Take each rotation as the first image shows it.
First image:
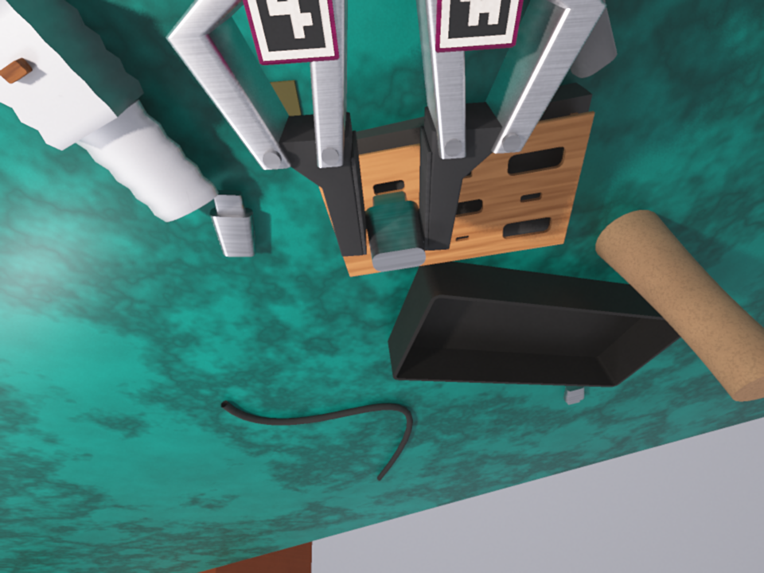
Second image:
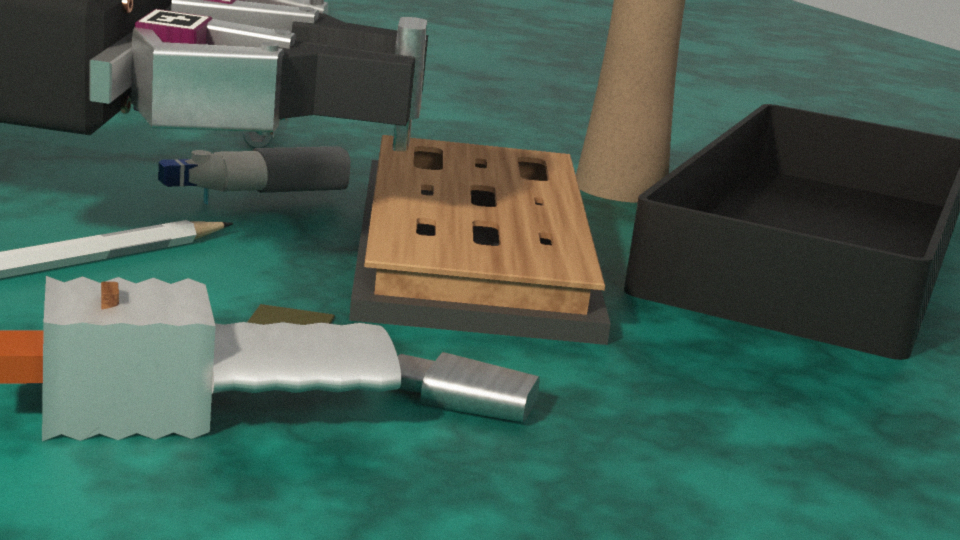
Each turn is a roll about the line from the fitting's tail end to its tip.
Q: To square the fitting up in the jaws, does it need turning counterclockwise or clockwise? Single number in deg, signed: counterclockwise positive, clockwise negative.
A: -5
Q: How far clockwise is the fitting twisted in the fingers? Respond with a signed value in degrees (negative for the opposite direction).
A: -5
